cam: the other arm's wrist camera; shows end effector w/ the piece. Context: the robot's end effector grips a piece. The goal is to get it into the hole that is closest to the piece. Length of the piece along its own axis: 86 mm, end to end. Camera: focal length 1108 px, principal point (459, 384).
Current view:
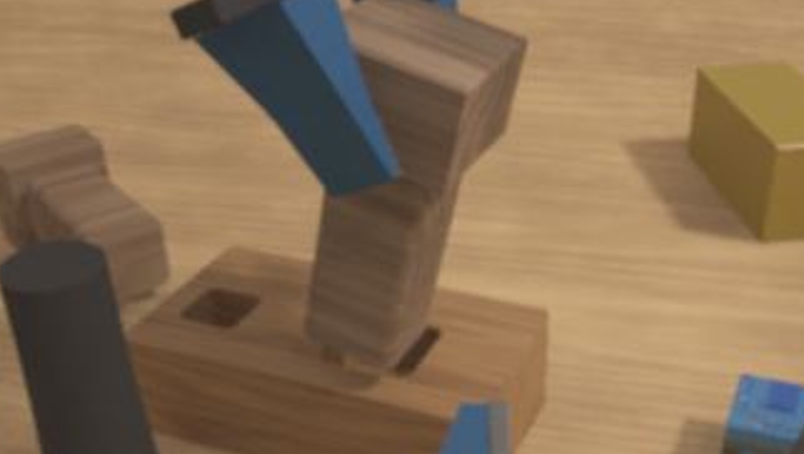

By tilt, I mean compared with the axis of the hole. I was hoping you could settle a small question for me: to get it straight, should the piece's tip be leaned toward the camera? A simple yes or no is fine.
Yes

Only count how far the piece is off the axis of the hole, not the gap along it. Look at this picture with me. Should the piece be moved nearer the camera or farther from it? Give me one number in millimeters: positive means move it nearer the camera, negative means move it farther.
-9 mm

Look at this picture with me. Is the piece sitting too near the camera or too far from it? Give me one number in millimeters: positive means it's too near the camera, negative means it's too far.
+9 mm

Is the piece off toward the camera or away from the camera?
toward the camera

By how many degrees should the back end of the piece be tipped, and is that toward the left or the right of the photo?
12°, toward the left.

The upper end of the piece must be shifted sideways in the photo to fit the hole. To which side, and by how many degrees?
Left, 12°

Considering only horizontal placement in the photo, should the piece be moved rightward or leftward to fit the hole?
It should be moved rightward.
